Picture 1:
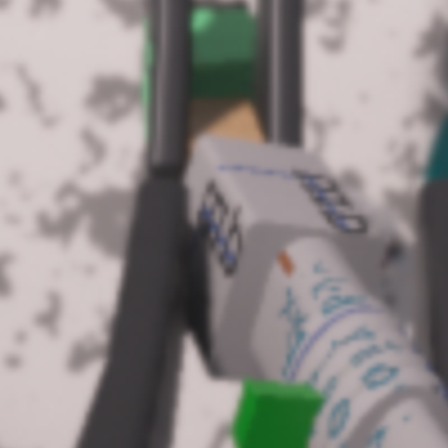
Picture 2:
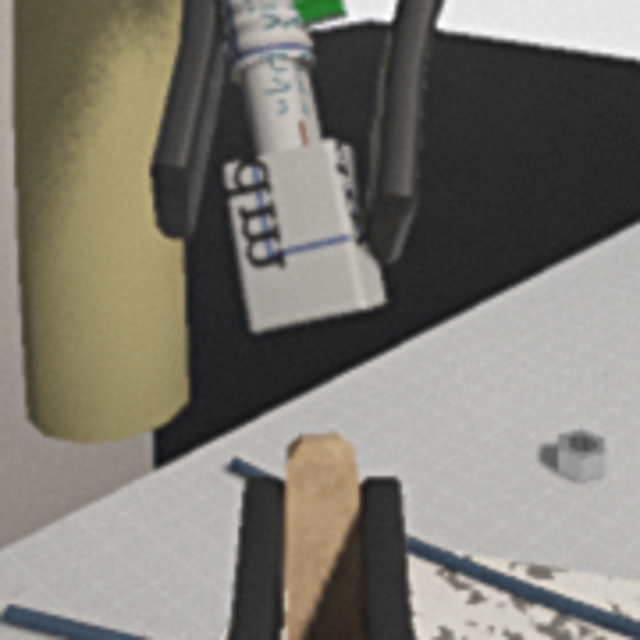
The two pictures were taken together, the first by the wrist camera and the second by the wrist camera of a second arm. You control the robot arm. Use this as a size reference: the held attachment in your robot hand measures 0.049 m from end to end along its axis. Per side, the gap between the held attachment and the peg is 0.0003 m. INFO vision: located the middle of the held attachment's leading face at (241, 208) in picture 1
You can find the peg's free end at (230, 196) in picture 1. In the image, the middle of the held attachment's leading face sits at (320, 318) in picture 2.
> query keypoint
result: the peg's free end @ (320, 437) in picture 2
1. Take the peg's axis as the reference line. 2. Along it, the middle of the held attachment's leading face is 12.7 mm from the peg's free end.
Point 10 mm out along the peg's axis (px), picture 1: (239, 231)
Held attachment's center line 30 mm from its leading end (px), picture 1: (352, 398)
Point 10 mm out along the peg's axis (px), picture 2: (319, 340)
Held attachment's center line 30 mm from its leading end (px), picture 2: (269, 50)
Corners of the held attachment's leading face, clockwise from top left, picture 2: (248, 334), (281, 326), (387, 303), (365, 308)
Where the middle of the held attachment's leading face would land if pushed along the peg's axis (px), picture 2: (322, 444)
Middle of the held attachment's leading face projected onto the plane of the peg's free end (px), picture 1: (230, 166)
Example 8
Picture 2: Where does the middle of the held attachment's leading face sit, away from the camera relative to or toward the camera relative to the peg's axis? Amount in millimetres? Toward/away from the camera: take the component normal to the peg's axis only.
Toward, 2.9 mm
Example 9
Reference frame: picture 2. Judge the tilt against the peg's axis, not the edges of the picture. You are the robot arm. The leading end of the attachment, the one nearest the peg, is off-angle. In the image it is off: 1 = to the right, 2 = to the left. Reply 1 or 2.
1
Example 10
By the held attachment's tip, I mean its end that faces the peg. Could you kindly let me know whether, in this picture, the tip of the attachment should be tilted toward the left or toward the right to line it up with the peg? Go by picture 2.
The tip should be tilted toward the left.
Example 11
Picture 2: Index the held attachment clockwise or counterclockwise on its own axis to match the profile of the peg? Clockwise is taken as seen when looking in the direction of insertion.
Counterclockwise
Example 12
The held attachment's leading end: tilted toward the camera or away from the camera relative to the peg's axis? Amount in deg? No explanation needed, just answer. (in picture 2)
Toward, 7°
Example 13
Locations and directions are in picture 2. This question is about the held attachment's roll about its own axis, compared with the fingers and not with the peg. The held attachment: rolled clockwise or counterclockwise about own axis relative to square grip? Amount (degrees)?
Clockwise, 16°
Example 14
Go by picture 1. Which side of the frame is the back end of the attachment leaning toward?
Right
